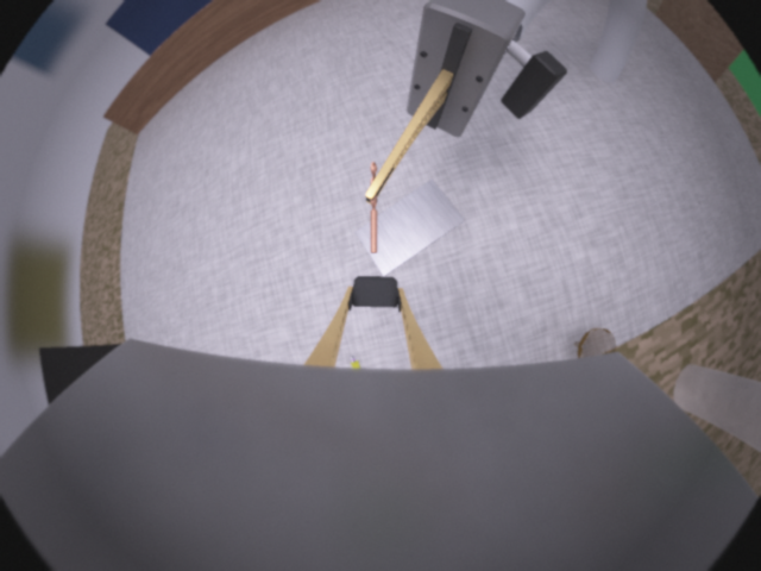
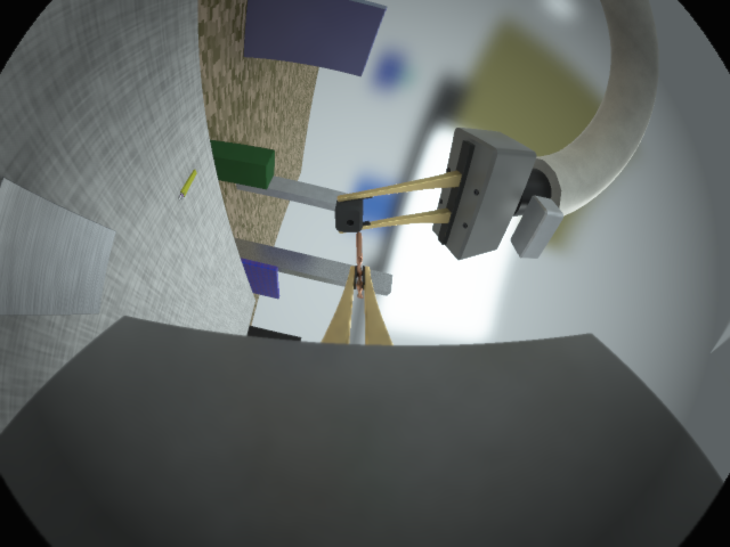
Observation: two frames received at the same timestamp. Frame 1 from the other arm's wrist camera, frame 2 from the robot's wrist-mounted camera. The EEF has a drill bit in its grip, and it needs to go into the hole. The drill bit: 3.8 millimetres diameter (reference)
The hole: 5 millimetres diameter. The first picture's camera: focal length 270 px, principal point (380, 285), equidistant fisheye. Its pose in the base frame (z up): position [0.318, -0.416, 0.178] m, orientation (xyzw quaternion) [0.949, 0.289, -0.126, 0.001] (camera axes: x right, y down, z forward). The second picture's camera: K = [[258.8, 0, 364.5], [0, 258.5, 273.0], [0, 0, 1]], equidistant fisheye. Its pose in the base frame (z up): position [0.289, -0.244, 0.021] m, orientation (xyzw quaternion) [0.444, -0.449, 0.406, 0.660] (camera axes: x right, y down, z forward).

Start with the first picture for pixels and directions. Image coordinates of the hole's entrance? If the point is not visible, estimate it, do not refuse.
(373, 277)

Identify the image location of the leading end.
(374, 253)

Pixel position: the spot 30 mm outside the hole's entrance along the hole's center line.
(374, 223)

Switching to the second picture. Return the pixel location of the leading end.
(358, 233)

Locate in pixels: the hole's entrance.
(350, 223)

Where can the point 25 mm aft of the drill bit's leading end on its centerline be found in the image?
(359, 261)

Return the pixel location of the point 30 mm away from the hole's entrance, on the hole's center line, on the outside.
(347, 251)

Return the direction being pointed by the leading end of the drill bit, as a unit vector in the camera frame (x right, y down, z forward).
[-0.03, -0.76, 0.65]

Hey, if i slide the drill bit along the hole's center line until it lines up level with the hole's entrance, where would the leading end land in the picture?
(359, 223)

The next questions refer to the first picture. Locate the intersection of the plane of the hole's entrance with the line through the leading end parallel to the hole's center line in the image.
(373, 276)

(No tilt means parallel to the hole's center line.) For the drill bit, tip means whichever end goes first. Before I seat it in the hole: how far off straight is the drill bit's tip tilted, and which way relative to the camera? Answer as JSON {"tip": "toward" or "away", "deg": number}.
{"tip": "away", "deg": 3}

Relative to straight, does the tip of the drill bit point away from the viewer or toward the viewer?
away

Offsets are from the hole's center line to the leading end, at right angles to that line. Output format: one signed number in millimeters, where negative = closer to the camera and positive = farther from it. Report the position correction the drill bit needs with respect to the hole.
6.6

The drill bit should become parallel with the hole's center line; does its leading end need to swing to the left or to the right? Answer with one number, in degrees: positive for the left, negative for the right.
2

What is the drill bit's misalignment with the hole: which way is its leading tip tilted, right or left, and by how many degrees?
Right, 2 degrees

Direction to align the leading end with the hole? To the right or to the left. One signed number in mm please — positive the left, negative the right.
0.1

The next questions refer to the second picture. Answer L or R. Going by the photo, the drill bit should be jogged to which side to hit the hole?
L

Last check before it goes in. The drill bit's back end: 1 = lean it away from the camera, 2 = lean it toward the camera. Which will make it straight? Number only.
2

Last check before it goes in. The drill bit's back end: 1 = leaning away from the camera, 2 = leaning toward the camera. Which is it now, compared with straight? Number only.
1
